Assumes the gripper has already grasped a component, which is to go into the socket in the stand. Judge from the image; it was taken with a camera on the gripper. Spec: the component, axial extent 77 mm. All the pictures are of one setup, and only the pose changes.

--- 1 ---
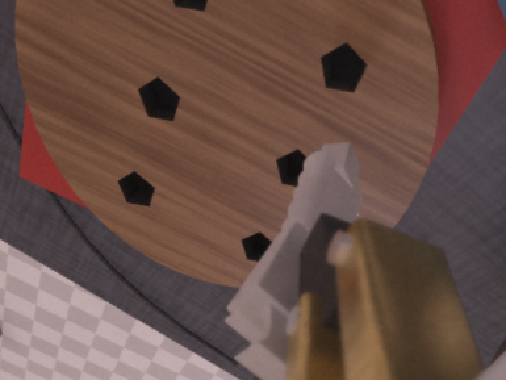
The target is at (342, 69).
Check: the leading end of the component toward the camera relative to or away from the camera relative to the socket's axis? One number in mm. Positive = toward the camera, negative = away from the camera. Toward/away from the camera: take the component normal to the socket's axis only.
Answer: -12.8
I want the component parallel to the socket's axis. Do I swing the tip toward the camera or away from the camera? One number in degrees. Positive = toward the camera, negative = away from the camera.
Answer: -1.7
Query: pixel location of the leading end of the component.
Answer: (338, 160)
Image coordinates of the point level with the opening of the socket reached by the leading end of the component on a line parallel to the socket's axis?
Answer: (349, 123)

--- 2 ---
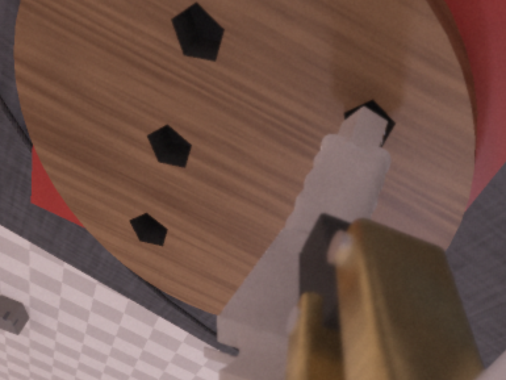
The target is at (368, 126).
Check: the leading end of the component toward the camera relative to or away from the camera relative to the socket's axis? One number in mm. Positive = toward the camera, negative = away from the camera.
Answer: 0.0
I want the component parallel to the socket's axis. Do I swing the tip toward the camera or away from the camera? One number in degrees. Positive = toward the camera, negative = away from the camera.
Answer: -7.1
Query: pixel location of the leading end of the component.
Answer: (366, 127)
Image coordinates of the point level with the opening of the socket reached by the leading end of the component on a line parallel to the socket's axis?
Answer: (366, 125)

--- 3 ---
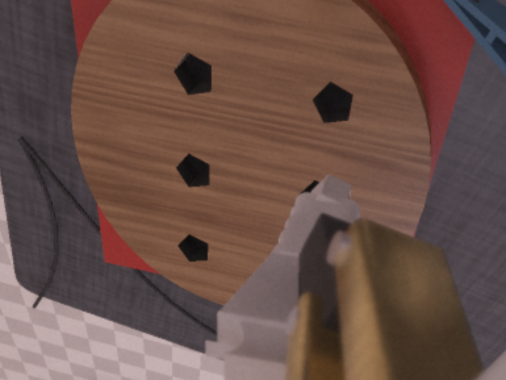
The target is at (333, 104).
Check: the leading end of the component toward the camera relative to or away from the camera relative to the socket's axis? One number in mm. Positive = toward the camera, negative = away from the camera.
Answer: -6.2
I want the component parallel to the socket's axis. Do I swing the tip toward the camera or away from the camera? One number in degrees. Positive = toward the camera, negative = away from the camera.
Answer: 5.1
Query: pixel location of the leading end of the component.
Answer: (332, 194)
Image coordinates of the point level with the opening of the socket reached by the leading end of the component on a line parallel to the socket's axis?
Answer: (351, 132)

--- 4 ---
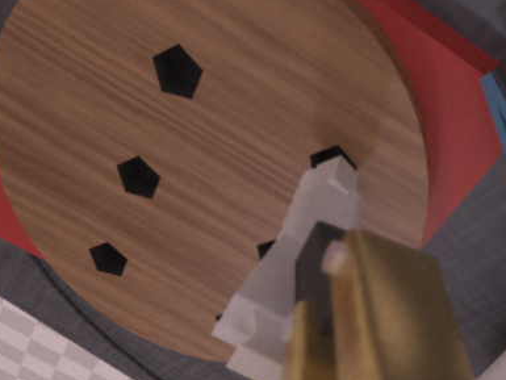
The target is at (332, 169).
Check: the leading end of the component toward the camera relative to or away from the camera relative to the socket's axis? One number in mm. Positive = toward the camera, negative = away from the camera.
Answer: -0.6
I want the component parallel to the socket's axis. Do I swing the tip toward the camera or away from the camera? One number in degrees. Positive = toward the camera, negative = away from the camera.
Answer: 0.0
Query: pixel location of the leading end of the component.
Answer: (336, 175)
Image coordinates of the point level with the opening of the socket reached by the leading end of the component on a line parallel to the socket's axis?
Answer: (337, 173)

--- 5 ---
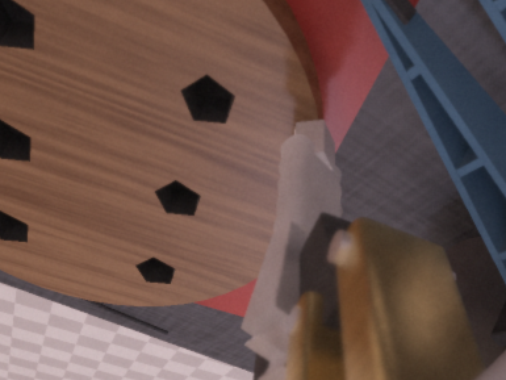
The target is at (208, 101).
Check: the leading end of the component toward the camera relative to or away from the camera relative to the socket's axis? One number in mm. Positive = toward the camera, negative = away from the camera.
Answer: -3.9
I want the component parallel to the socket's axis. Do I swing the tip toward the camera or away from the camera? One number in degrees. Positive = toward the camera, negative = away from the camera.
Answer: 3.4
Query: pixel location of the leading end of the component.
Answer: (312, 137)
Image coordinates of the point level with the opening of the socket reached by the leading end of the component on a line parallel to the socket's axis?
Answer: (312, 136)

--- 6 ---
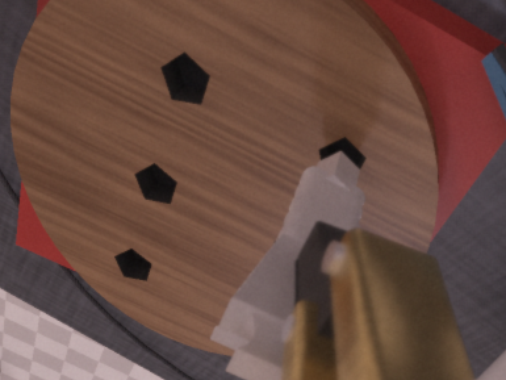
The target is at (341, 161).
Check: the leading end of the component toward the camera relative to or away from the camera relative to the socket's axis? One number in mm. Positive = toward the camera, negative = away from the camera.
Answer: 0.0
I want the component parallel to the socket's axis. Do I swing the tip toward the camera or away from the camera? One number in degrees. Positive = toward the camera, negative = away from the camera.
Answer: 0.0
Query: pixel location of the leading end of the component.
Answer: (338, 171)
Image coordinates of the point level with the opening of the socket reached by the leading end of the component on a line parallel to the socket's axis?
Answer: (341, 161)

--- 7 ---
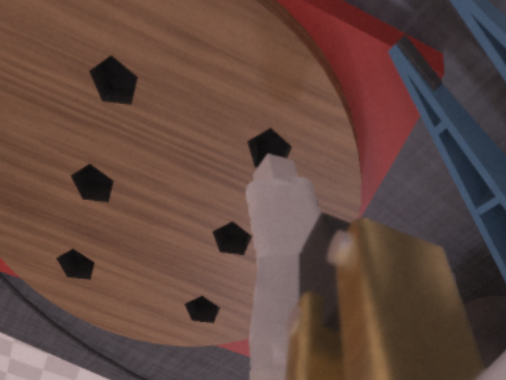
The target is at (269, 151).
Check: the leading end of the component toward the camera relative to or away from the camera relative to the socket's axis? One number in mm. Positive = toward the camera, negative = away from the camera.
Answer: 3.3
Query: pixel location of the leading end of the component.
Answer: (274, 172)
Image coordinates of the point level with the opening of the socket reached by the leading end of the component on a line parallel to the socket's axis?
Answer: (280, 142)

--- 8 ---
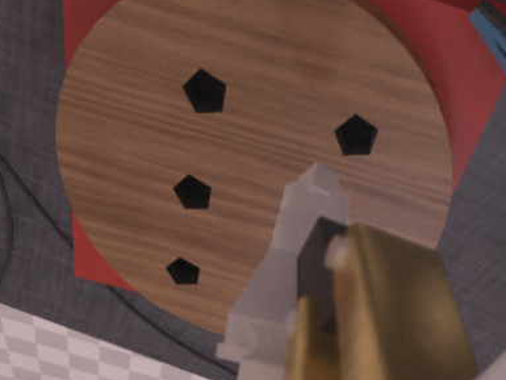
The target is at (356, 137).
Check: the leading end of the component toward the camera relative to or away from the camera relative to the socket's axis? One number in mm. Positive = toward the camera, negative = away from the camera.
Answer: -2.8
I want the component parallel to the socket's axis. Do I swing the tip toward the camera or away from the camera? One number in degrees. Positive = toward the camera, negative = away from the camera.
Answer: 3.4
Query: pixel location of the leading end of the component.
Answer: (319, 182)
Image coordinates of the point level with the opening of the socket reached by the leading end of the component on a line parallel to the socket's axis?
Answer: (326, 142)
